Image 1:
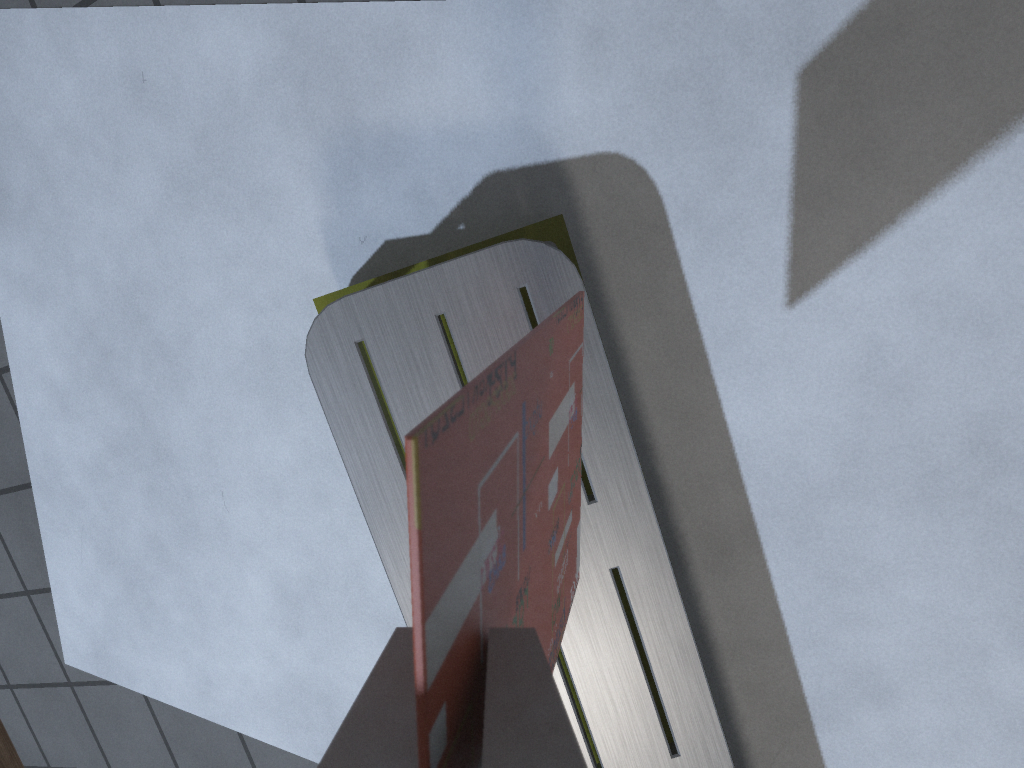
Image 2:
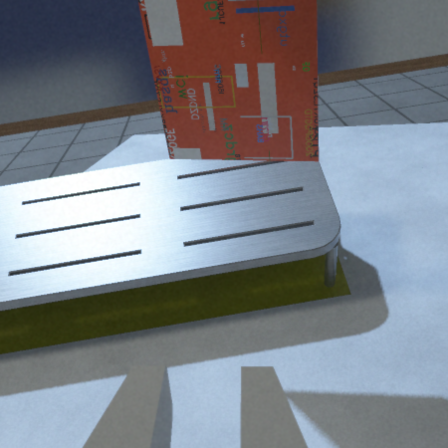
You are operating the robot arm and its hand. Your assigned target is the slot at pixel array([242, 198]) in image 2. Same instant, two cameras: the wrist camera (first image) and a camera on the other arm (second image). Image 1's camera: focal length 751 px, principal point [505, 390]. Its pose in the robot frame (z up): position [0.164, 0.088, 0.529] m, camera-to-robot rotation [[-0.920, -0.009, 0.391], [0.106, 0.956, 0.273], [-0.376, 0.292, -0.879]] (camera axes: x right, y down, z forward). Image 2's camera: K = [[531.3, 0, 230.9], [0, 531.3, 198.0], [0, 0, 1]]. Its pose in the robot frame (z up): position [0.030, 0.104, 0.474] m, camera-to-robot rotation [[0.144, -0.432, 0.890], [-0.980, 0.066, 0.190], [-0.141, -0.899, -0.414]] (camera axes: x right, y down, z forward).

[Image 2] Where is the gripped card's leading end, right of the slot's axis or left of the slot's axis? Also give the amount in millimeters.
right, 2 mm
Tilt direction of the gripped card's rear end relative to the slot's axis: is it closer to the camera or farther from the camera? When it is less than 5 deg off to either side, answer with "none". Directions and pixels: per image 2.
farther
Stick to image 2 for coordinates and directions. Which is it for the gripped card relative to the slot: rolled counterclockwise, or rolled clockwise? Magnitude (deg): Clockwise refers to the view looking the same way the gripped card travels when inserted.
clockwise, 18 deg
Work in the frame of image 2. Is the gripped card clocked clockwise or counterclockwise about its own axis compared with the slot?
clockwise
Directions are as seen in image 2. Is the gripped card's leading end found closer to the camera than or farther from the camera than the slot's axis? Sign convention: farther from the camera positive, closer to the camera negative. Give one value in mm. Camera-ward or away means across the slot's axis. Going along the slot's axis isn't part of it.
-22
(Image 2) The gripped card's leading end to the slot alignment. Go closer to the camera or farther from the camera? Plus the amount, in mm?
farther, 22 mm
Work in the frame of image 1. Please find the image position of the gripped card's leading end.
[579, 440]
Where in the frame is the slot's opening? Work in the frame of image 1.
[478, 423]
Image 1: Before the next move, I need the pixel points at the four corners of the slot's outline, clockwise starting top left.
[438, 319], [444, 316], [516, 522], [510, 524]
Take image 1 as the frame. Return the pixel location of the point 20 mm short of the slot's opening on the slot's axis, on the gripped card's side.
[473, 444]
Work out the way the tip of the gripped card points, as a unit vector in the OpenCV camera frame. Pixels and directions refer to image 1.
[0.22, -0.23, 0.95]
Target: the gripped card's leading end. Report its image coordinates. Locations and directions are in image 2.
[242, 159]
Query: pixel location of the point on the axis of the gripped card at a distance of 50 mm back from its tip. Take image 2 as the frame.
[226, 18]
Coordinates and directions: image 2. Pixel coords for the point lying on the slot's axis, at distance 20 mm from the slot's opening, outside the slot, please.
[238, 166]
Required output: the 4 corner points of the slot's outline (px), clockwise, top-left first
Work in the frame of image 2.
[182, 207], [300, 187], [301, 190], [183, 209]
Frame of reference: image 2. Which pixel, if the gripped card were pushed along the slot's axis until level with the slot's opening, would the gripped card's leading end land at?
[250, 236]
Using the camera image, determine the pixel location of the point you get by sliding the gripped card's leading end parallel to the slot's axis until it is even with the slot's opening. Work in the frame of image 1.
[565, 394]
